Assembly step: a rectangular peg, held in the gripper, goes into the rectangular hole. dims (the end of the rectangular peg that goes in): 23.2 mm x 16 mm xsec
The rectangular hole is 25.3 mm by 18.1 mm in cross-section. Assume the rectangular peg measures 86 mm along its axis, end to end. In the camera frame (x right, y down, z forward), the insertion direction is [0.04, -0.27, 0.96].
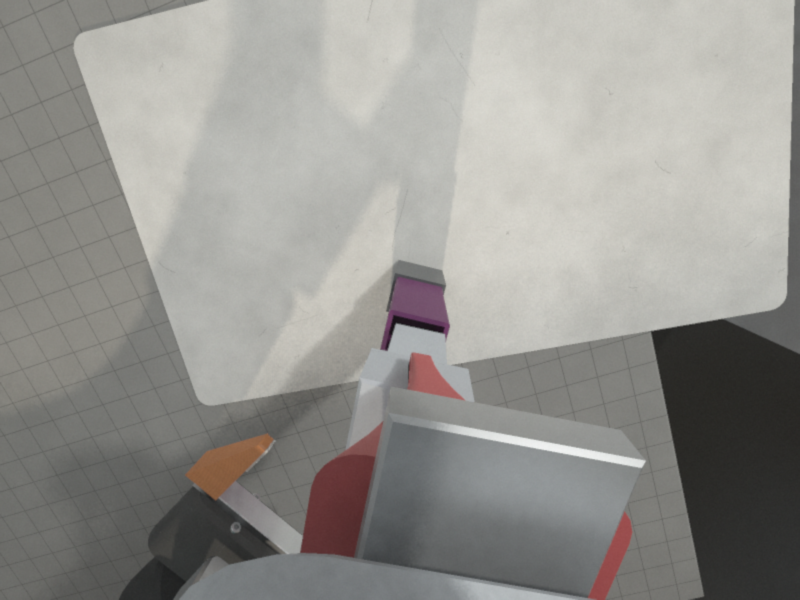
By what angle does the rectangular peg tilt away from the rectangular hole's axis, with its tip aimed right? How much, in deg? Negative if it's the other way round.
2
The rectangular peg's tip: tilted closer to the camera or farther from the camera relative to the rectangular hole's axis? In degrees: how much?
Farther, 2 deg
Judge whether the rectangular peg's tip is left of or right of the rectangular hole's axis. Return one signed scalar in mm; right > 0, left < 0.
1
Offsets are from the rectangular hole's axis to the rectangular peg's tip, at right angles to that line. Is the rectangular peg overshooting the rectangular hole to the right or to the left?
right
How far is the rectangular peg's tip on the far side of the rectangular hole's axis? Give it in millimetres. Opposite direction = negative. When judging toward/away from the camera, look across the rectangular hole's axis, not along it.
1
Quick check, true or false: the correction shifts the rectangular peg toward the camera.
True
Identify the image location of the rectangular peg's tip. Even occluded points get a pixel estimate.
[417, 344]
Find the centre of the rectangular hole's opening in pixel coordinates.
[414, 338]
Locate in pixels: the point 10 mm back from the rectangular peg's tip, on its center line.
[416, 351]
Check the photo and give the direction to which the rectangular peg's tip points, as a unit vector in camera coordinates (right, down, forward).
[0.07, -0.24, 0.97]
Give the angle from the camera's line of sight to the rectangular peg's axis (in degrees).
19 deg
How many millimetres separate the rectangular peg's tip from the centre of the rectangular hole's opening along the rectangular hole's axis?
4 mm
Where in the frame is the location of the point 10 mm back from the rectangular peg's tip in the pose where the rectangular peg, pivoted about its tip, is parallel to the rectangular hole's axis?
[416, 352]
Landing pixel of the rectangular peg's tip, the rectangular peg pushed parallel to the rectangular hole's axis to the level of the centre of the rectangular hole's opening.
[417, 341]
